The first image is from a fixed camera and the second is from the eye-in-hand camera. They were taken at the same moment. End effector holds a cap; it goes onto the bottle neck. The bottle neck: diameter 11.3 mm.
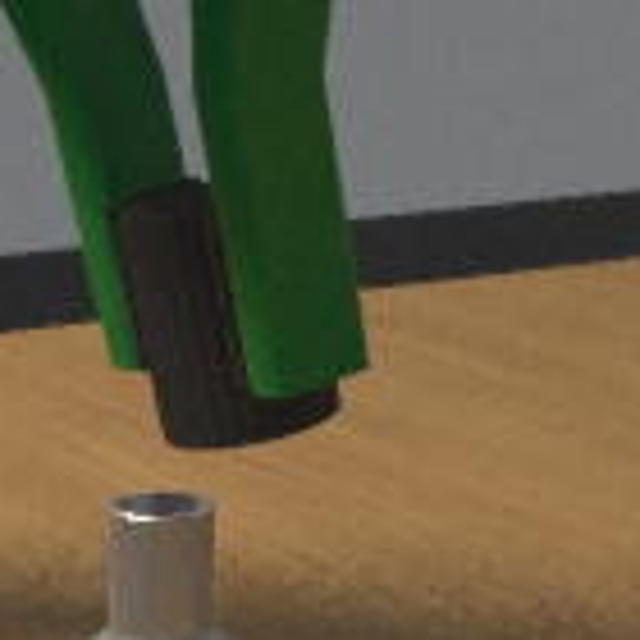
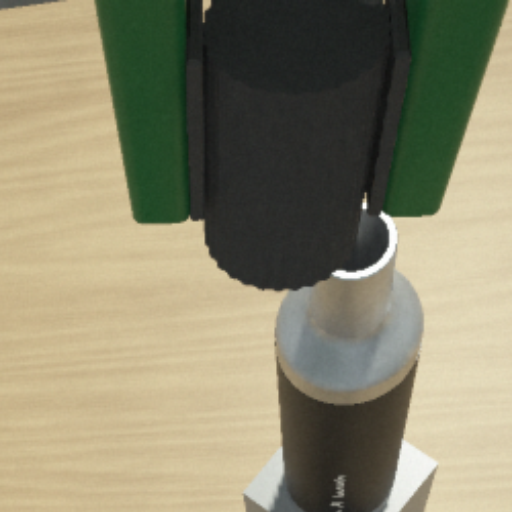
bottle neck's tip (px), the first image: (161, 503)
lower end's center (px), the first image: (252, 422)
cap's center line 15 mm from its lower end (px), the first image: (223, 279)
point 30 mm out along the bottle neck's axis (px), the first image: (159, 217)
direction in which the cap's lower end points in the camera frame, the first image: [0.19, 0.92, 0.34]
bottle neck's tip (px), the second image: (353, 239)
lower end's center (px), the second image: (280, 231)
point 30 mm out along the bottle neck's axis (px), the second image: (366, 32)
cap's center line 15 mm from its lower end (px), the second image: (289, 111)
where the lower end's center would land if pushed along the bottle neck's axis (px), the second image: (283, 284)
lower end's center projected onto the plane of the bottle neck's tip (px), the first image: (252, 517)
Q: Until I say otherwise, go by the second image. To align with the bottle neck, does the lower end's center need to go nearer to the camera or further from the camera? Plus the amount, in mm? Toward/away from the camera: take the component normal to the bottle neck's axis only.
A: 5.7 mm further
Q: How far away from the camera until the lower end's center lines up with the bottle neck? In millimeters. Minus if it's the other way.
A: 5.7
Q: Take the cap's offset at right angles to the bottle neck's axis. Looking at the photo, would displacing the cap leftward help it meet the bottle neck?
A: No
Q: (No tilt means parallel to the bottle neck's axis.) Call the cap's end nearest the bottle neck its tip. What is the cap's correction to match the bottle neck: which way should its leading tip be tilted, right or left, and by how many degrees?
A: Right, 5 degrees
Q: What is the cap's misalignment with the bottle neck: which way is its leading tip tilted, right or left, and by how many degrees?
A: Left, 5 degrees
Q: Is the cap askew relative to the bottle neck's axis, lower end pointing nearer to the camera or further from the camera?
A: nearer
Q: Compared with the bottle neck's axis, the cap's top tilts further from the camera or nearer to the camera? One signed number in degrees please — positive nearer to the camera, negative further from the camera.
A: -10
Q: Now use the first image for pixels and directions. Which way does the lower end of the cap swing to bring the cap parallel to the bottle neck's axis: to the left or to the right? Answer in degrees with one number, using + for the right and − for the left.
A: -11
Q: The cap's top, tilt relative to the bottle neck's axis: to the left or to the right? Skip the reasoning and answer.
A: left
